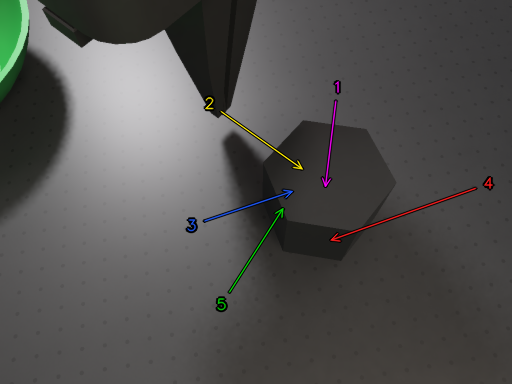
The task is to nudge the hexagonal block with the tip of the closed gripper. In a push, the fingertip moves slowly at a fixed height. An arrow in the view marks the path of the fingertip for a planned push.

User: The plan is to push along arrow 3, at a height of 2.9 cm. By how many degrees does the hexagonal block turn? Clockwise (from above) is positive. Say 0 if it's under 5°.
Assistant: 0
